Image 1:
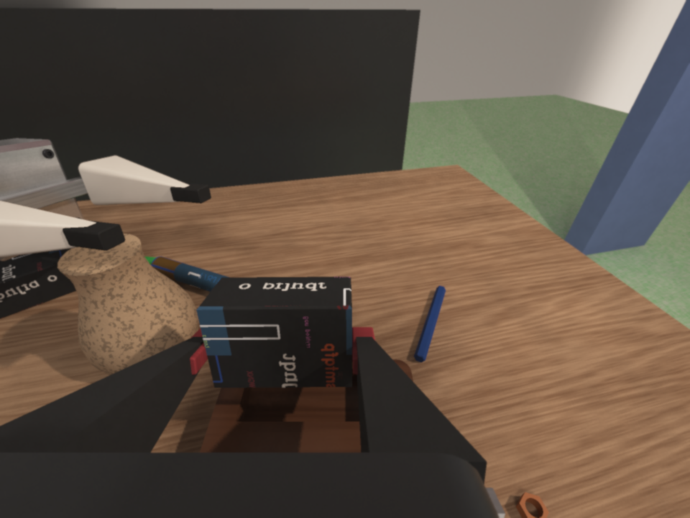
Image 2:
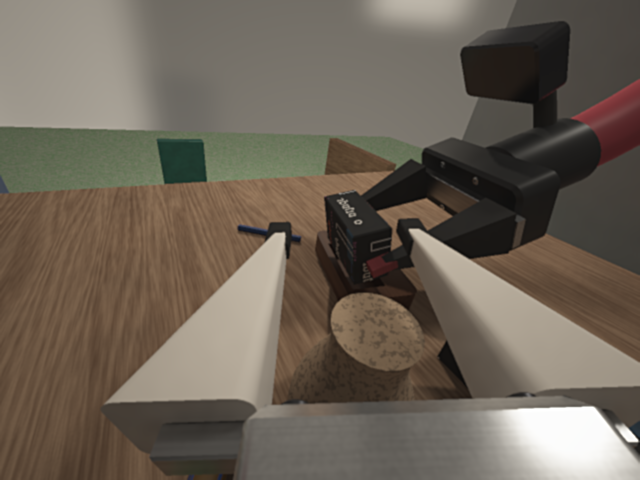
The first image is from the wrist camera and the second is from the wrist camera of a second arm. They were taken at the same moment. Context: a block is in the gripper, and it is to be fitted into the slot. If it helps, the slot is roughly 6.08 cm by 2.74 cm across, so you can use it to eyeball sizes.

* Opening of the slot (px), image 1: [305, 393]
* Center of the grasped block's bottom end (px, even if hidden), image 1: [288, 367]
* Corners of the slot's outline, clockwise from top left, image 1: [249, 368], [365, 368], [369, 421], [235, 421]
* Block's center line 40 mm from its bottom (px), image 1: [280, 293]
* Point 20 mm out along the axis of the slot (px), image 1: [301, 369]
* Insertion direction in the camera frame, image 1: [0.00, 0.79, 0.61]
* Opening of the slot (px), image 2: [354, 262]
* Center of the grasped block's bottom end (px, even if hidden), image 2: [355, 255]
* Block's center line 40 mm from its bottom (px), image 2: [354, 211]
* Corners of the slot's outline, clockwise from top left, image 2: [328, 243], [355, 242], [385, 286], [352, 289]
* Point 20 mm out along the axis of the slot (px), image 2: [359, 243]
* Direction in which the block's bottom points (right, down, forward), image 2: [0.10, 0.82, 0.57]
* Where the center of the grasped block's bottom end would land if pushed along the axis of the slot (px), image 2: [351, 268]
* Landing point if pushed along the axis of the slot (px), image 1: [291, 383]

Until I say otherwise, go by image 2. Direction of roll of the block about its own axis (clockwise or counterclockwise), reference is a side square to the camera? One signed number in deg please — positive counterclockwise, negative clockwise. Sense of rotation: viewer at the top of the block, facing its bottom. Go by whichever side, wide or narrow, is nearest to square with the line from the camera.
+21.6

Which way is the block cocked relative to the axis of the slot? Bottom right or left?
Right

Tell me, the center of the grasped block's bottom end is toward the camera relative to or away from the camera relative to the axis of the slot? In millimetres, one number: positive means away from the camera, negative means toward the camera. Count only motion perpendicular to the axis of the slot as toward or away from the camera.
-9.1

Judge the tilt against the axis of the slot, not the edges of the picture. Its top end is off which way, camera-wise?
Toward the camera.
